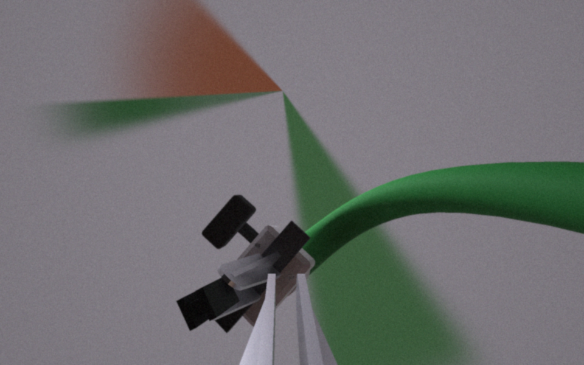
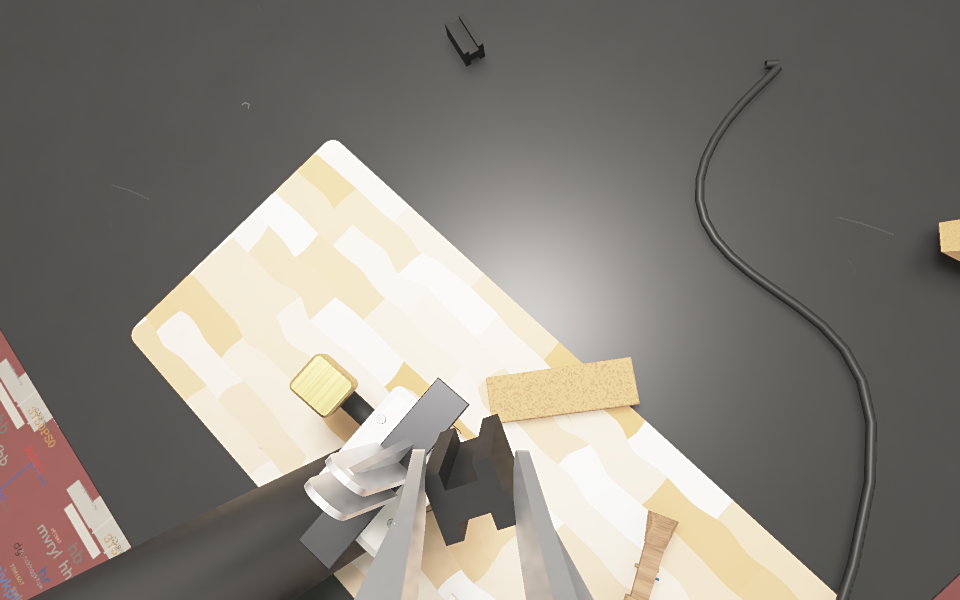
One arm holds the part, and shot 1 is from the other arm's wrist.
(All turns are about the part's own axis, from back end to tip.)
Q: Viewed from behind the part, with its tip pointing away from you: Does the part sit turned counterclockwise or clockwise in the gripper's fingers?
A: Counterclockwise

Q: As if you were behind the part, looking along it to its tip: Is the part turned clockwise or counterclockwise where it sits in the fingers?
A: Counterclockwise

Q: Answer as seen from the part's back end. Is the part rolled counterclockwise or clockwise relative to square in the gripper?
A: Counterclockwise

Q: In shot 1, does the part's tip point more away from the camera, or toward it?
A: Toward

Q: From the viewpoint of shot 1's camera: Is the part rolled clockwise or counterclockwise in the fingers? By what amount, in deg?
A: Clockwise, 20.9°
